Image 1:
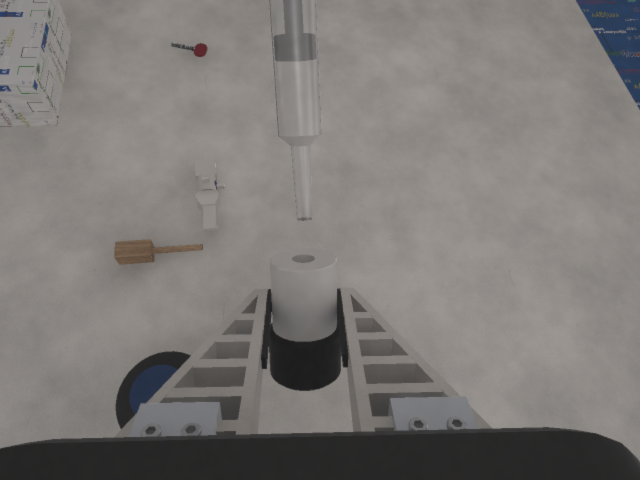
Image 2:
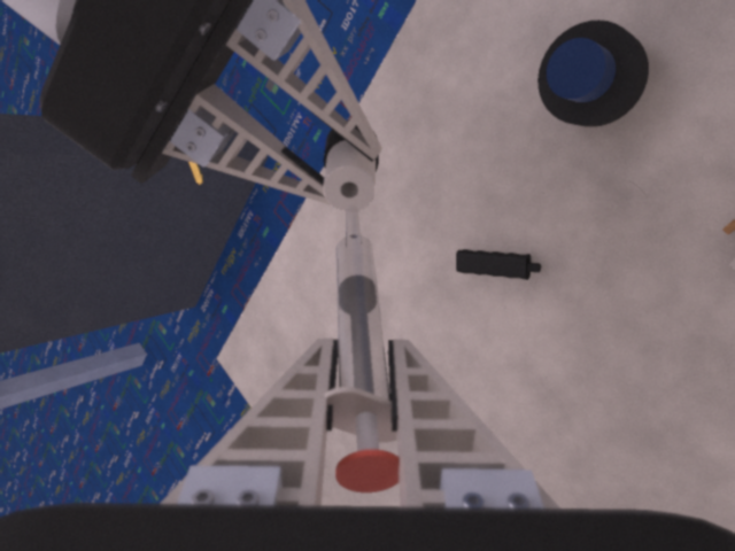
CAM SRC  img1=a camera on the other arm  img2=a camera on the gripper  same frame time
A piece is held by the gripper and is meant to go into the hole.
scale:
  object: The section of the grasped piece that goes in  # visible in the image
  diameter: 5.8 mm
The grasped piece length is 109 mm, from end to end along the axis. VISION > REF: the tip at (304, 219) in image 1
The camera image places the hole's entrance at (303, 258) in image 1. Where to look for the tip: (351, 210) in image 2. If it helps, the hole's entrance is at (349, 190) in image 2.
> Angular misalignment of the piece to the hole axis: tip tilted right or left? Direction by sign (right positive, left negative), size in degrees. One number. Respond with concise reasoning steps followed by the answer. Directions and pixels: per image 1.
Tip at (304, 219)
50 mm back along its center line: (294, 41)
If it were straight, that would be at (301, 40)
The difference has a component of 6.5 px left
At about 3.68 px/mm, that's 6.5 / 3.68 = 1.8 mm
Its tail end leans asin(1.8 / 50) = 2° that way, so its tip points right
=> 2
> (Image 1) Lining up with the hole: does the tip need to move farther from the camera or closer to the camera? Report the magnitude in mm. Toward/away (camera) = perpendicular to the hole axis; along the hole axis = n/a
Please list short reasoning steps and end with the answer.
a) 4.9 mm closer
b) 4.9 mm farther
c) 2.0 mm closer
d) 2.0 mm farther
Image 1: tip at (304, 219), hole at (303, 258)
Image 2: tip at (351, 210), hole at (349, 190)
Let g be the gap along the axis, d the offset away from image 1's camera, and s the offset to the right in image 1
s ≈ 0.6 mm
In image 1 it looks 11.9 mm out along the axis: 0.94 g + 0.35 d = 11.9
In image 2 it looks 1.3 mm across the axis (right is positive): 0.83 d - 0.55 s = 1.3
Solving: g = 11.9 mm, d = 2.0 mm
=> c
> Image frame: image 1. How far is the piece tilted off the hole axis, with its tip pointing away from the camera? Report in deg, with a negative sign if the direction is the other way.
-3
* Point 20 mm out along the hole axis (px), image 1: (302, 194)
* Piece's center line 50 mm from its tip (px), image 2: (357, 299)
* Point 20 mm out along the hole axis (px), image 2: (347, 218)
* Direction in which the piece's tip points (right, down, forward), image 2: [-0.06, -0.63, 0.77]
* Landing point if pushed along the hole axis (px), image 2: (352, 193)
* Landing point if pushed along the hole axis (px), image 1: (305, 256)
